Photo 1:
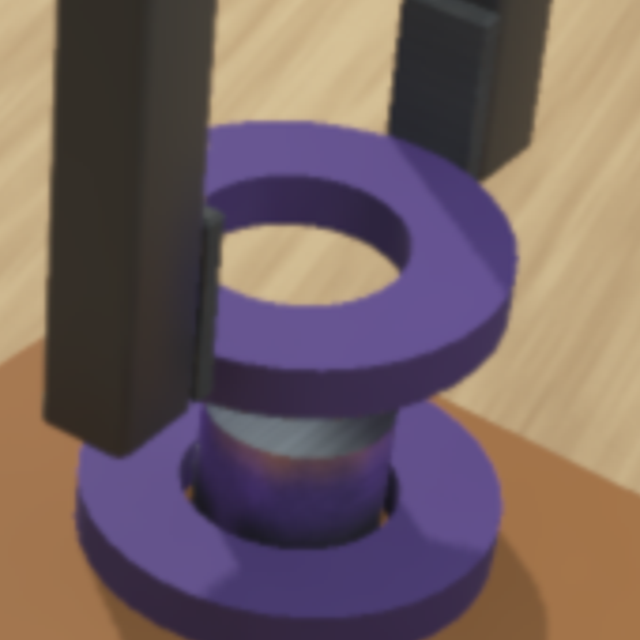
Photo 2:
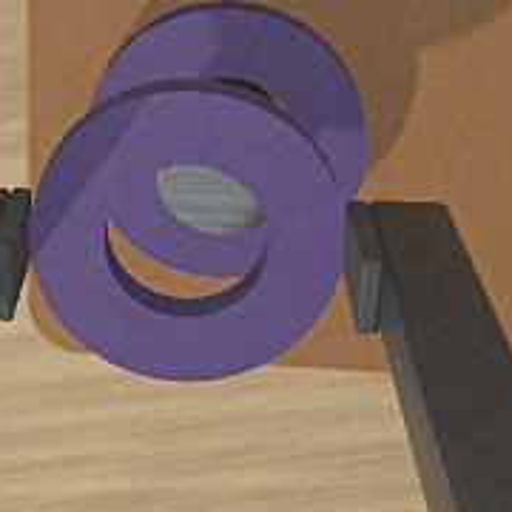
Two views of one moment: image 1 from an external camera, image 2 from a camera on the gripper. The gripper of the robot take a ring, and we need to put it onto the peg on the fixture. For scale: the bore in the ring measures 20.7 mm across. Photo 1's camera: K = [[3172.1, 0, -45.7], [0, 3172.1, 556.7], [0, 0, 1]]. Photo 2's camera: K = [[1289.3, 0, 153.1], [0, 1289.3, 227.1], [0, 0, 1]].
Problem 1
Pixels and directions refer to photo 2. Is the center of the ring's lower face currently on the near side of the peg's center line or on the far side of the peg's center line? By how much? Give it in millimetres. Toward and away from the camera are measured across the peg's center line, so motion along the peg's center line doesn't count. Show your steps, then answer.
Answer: Photo 2: leading end at (187, 225), peg at (223, 172)
Photo 1: leading end at (292, 289), peg at (300, 398)
Let g be the gap along the axis, d the offset away from photo 2's camera, and s the offset to the right in photo 2
s ≈ -4.0 mm
In photo 2 it looks 7.2 mm out along the axis: 0.34 g + 0.94 d + 0.03 s = 7.2
In photo 1 it looks 9.8 mm out along the axis: 0.81 g + 0.32 d - 0.49 s = 9.8
Solving: g = 7.7 mm, d = 5.0 mm
=> 5.0 mm to the far side
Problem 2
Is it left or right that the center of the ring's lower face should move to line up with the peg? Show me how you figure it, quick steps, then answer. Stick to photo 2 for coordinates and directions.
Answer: Leading end at (187, 225), peg at (223, 172)
Gap along the axis ≈ 7.7 mm
Pushed straight on, it lands at (190, 204)
Its miss has a component of 29.9 px left
Scale that way ≈ 7.49 px/mm
Offset = 29.9 / 7.49 = 4.0 mm
=> right
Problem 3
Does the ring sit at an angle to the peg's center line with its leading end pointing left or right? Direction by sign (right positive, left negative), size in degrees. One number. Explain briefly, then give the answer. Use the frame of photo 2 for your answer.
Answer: Leading end at (187, 225)
10 mm back along its center line: (186, 257)
If it were straight, that would be at (183, 256)
The difference has a component of 2.7 px right
At about 8.21 px/mm, that's 2.7 / 8.21 = 0.3 mm
Its back end leans asin(0.3 / 10) = 2° that way, so its leading end points left
=> -2
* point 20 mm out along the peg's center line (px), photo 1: (324, 214)
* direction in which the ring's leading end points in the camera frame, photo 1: [-0.01, 0.76, 0.65]
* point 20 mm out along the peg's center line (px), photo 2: (219, 229)
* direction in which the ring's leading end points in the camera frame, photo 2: [0.04, -0.39, 0.92]
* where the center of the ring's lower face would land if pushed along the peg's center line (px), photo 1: (284, 357)
